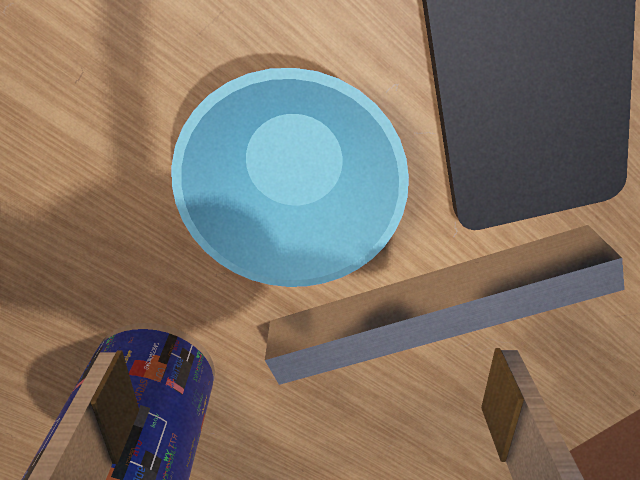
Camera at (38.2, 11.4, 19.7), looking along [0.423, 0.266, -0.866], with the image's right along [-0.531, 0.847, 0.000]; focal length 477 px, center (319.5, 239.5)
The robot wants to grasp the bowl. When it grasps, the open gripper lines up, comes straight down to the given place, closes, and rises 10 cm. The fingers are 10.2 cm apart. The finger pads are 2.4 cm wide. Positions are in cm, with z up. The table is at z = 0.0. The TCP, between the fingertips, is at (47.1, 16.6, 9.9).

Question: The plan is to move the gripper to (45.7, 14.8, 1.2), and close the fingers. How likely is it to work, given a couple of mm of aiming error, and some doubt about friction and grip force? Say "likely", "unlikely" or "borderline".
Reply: likely

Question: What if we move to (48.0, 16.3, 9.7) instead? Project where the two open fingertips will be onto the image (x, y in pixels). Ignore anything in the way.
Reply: (115, 390) and (458, 388)

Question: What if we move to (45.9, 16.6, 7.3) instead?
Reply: (172, 297) and (487, 295)
